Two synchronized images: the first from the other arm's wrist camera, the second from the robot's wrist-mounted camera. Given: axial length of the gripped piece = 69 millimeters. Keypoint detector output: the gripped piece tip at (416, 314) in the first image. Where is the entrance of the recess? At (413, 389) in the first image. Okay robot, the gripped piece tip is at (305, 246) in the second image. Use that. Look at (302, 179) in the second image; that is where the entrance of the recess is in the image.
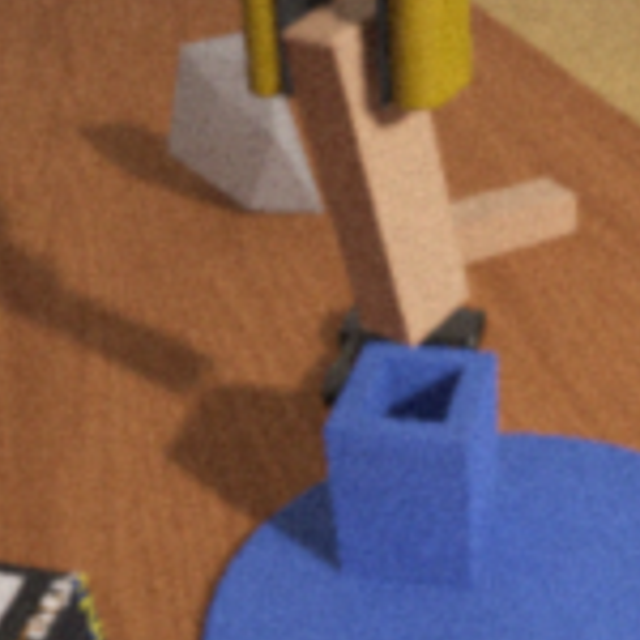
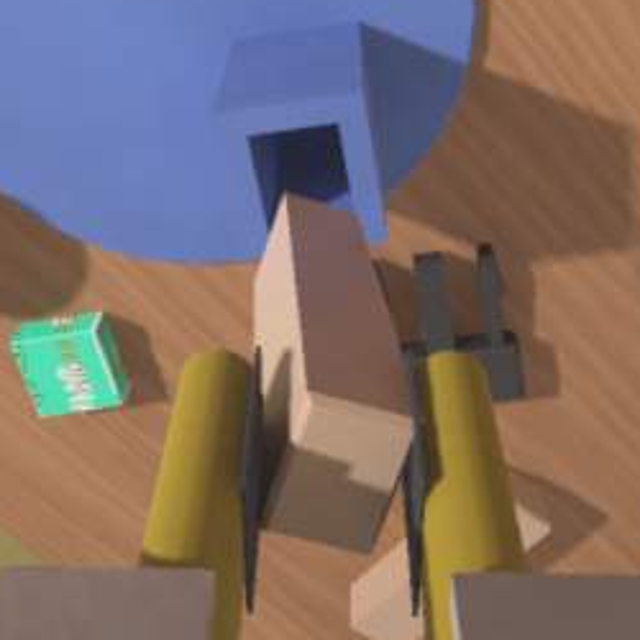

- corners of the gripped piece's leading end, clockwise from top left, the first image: (369, 329), (420, 284), (463, 300), (412, 346)
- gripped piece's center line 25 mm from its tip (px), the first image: (391, 216)
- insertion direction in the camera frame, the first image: [-0.02, 0.81, 0.58]
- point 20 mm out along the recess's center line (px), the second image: (298, 234)
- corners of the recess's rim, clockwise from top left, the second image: (246, 135), (338, 122), (356, 221), (268, 233)
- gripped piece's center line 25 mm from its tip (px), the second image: (314, 306)
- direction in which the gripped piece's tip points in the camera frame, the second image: [-0.07, -0.21, 0.97]
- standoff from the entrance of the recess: 14.8 mm
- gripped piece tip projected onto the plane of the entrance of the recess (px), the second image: (307, 204)
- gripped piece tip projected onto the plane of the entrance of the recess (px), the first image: (419, 374)
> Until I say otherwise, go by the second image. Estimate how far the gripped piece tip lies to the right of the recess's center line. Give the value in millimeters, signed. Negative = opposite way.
1.4
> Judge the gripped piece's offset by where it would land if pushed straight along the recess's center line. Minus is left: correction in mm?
-1.4 mm
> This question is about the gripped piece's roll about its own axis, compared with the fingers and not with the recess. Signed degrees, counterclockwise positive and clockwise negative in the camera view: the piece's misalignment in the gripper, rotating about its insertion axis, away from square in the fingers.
-18°
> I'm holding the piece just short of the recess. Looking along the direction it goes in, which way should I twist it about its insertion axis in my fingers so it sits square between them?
Counterclockwise
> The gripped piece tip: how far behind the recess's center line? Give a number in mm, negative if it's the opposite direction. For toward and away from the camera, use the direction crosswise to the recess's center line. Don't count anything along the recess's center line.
5.8
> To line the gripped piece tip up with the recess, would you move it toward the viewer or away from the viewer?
toward
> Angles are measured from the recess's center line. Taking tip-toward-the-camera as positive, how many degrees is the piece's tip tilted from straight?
-11 degrees
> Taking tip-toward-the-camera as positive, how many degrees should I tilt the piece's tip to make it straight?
11 degrees
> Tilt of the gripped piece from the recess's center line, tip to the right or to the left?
left
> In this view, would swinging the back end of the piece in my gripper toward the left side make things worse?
No
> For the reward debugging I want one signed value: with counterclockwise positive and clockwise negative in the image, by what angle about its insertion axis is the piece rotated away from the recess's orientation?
-28°
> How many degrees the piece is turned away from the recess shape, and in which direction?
28° clockwise
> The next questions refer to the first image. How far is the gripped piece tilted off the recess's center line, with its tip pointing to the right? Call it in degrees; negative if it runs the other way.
9
